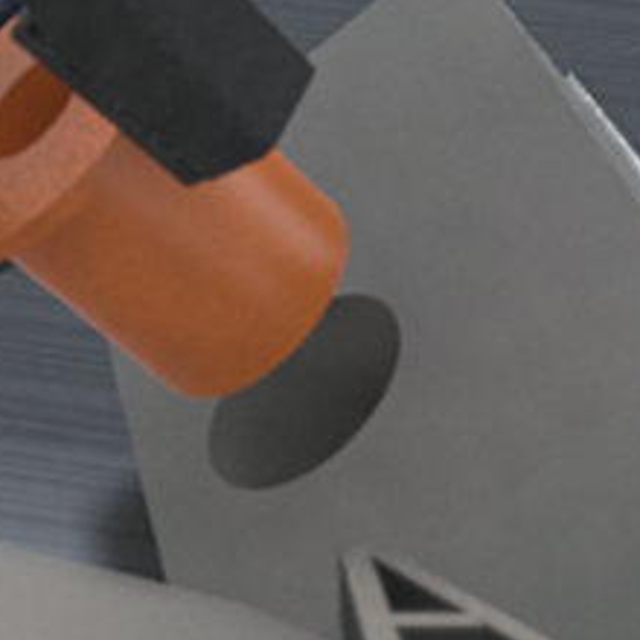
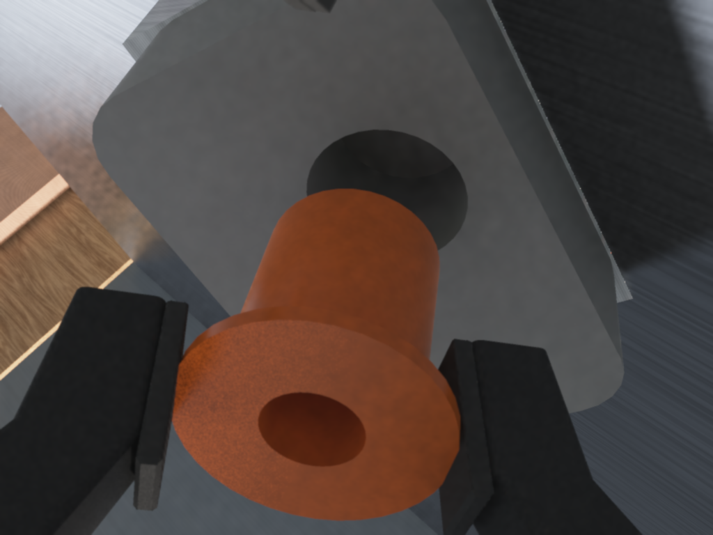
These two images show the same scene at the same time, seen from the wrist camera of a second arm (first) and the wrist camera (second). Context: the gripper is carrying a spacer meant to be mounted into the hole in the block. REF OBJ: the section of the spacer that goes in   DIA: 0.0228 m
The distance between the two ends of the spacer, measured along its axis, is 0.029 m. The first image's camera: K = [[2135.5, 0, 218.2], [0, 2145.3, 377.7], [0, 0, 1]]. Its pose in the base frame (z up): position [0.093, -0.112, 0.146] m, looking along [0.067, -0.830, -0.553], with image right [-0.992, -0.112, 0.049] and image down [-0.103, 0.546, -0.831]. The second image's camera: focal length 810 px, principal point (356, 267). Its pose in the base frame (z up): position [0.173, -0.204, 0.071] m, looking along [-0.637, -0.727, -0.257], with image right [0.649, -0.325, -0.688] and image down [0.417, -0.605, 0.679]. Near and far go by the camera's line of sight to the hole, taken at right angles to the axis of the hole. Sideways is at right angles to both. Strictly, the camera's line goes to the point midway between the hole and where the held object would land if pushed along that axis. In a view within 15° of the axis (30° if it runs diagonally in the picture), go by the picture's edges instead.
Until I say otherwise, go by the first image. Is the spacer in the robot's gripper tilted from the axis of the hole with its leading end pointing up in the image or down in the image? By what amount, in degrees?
Up, 3°
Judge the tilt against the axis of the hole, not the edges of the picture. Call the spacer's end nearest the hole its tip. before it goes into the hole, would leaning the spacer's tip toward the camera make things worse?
no
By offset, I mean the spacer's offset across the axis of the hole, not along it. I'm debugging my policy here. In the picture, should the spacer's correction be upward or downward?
Downward
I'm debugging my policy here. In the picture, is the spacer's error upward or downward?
Upward
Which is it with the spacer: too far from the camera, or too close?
Too close to the camera, 0.7 mm.
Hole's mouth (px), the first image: (301, 390)
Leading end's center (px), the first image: (249, 294)
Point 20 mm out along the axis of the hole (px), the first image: (171, 262)
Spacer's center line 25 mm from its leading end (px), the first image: (66, 135)
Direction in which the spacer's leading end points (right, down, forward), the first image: [0.64, 0.53, 0.56]
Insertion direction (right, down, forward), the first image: [0.62, 0.58, 0.53]
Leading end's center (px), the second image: (353, 261)
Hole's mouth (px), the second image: (386, 199)
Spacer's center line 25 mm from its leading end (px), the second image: (319, 400)
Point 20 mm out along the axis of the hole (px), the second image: (363, 295)
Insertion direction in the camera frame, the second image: [0.16, -0.66, 0.74]
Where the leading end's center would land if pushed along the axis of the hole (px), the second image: (367, 206)
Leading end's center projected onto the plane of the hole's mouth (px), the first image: (326, 370)
